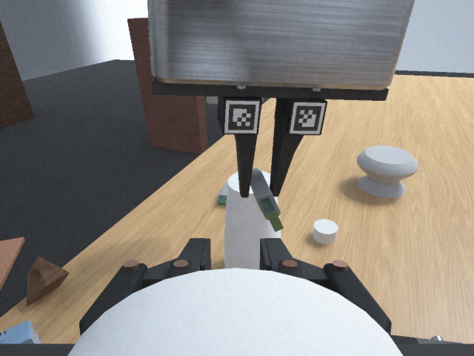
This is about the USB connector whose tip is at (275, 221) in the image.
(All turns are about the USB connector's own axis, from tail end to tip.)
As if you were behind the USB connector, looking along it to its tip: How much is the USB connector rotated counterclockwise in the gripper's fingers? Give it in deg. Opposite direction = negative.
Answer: -28

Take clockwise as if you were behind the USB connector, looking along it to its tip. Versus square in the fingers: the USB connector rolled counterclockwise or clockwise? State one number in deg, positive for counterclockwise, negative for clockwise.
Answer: -28

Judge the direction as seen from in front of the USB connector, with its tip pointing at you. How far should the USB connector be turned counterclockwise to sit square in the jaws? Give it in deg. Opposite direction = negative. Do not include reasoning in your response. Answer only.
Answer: -28

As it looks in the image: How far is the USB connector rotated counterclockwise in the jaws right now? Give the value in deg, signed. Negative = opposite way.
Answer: 28
